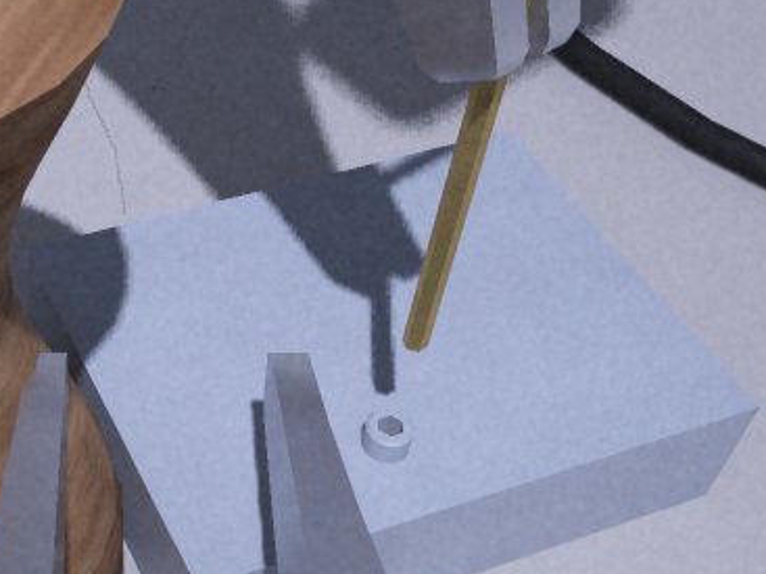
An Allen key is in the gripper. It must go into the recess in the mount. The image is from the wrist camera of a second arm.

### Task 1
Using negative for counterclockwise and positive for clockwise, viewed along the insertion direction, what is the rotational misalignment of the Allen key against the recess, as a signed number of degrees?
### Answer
-16.8°
